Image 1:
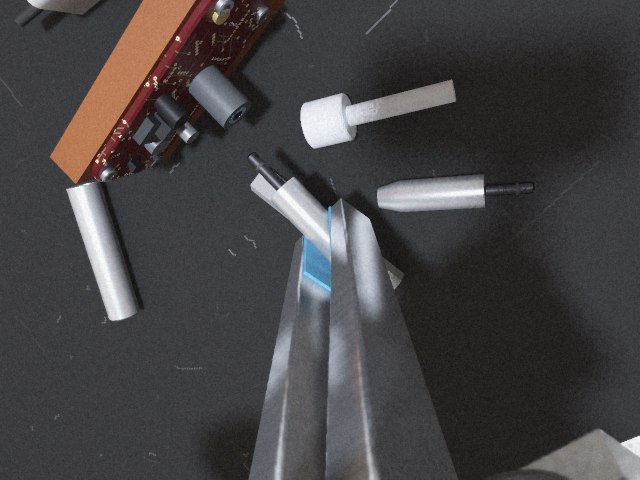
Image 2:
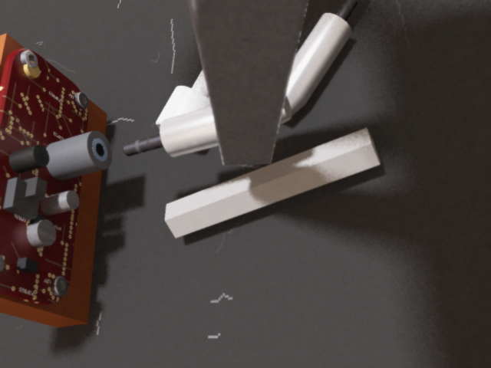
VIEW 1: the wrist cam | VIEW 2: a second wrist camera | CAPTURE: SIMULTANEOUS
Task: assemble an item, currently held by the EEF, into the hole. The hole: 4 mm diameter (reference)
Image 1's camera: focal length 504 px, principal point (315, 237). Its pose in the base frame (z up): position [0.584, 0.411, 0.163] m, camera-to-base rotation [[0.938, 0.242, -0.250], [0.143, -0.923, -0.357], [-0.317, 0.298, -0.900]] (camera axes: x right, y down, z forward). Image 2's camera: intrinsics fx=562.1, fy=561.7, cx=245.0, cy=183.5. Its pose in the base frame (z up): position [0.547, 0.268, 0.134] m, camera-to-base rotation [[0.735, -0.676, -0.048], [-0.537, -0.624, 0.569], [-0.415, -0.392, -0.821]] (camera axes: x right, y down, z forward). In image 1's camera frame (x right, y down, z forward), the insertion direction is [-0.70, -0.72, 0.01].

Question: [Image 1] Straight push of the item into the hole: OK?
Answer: No. Shift the item 6 mm to the right and 1 mm further from the camera. Then slide it straight in.
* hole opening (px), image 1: (237, 115)
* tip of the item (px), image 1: (249, 155)
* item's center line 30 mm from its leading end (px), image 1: (319, 227)
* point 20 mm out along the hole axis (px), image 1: (283, 163)
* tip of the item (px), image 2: (125, 150)
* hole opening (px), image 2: (100, 149)
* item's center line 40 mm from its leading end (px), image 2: (262, 112)
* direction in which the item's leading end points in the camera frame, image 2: [-0.91, 0.21, 0.36]
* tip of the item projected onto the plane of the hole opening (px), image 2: (91, 159)
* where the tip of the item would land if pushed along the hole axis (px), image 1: (223, 128)
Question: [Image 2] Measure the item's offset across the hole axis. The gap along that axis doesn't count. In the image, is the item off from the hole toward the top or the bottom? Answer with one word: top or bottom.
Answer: bottom
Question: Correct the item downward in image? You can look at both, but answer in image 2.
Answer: No
